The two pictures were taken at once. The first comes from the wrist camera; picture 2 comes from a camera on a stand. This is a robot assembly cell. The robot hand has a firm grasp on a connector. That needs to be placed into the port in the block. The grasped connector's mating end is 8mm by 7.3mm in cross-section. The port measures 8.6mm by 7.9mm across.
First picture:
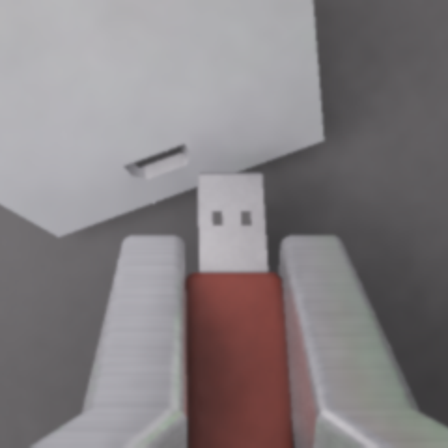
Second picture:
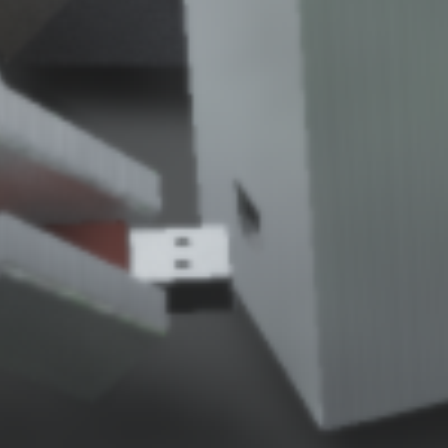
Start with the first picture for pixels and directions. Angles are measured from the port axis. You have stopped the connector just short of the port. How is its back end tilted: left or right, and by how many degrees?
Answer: Left, 16.7°
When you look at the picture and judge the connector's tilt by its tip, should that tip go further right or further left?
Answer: The tip should go further left.
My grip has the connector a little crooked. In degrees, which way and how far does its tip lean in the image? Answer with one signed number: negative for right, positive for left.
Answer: -16.7°
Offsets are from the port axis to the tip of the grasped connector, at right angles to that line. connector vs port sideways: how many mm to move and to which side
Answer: 8 mm, left
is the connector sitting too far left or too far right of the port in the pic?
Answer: too far right
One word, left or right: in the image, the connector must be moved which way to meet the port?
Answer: left
